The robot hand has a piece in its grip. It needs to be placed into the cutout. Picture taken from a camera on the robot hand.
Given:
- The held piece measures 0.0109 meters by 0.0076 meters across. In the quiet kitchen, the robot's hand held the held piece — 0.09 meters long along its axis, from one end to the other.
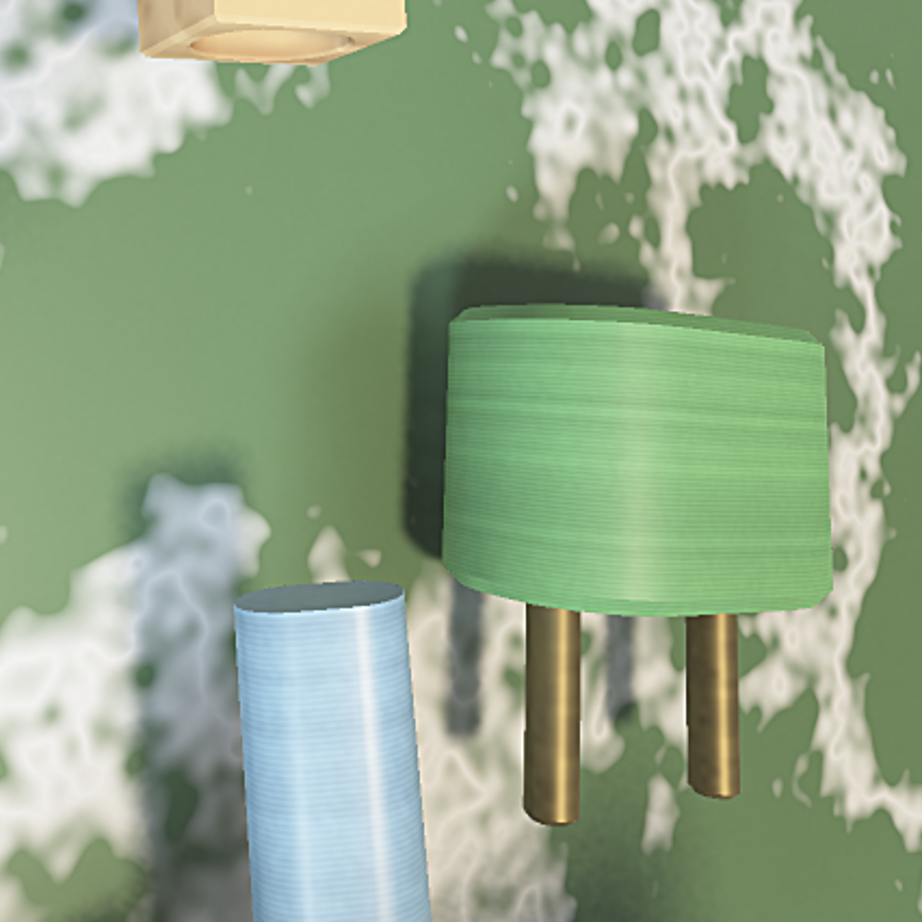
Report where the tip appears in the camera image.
(319, 596)

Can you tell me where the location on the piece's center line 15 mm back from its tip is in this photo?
(337, 850)

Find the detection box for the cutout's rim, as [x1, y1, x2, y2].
[190, 30, 351, 59]

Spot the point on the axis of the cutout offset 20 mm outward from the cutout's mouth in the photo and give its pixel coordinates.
(293, 347)

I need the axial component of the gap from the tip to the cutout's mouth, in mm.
35.7 mm

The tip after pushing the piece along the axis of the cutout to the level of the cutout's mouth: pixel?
(279, 47)

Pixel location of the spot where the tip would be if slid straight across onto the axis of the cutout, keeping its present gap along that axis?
(311, 599)

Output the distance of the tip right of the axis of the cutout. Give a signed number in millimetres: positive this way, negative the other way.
0.5

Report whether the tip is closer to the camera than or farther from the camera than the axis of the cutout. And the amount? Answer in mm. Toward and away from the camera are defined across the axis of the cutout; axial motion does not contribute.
Farther, 0.6 mm

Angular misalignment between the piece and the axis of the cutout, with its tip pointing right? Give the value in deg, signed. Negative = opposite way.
0

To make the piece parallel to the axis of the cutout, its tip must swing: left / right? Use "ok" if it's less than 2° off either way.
ok

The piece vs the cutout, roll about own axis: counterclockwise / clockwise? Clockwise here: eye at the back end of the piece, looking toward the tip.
Counterclockwise

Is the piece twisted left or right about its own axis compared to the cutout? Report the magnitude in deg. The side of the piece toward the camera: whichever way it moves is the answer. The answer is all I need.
Left, 28°
